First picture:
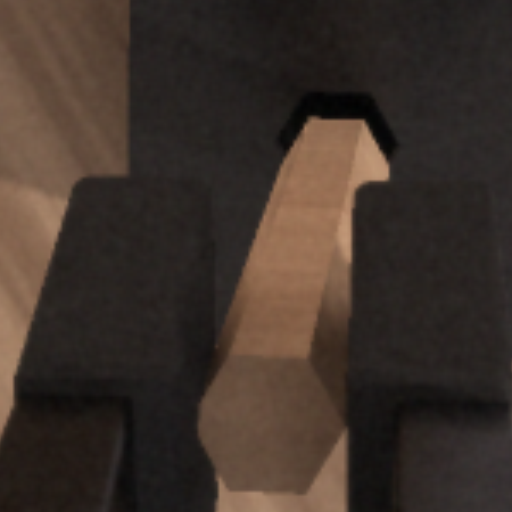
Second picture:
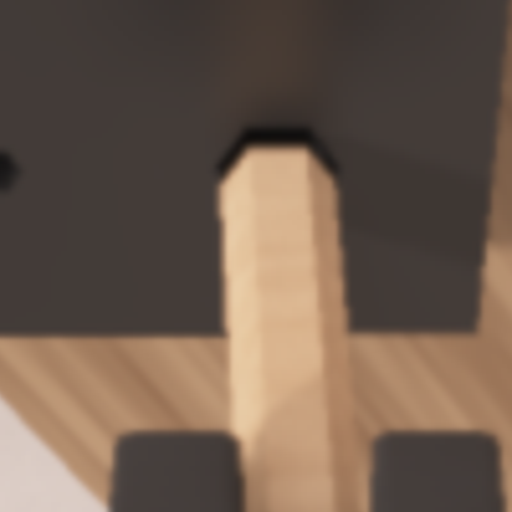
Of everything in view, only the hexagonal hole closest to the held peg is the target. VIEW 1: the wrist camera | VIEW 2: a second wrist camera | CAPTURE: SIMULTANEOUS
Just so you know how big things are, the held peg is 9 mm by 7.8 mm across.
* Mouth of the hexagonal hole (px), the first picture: (337, 144)
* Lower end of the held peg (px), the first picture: (335, 165)
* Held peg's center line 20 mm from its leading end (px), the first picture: (313, 250)
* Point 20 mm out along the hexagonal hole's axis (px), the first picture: (323, 257)
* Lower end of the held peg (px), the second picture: (278, 184)
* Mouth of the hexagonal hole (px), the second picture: (277, 171)
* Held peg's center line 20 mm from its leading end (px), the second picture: (290, 376)
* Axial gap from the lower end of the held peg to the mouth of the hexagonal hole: 2.6 mm
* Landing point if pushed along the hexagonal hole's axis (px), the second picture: (277, 164)
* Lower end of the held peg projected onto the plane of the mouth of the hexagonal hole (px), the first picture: (337, 152)

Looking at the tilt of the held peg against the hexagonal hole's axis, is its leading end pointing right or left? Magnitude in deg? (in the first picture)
2.6° right

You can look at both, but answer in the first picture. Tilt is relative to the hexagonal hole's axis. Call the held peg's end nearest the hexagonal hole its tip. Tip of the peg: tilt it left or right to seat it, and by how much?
Left by 2.6°

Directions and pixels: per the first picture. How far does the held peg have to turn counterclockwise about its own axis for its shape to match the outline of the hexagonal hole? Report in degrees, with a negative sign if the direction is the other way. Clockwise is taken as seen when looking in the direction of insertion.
-1.1

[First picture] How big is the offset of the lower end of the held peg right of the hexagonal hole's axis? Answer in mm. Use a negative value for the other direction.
0.1

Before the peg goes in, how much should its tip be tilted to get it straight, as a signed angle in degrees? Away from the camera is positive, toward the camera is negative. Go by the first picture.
-7.0°

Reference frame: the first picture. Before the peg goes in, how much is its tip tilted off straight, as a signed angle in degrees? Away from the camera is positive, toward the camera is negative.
+7.0°

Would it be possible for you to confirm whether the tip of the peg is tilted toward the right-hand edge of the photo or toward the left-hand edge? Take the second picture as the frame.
It is tilted toward the left-hand edge.

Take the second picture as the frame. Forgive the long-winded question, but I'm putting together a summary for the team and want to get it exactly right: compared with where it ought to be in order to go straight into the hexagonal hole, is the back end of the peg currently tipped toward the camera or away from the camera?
Away
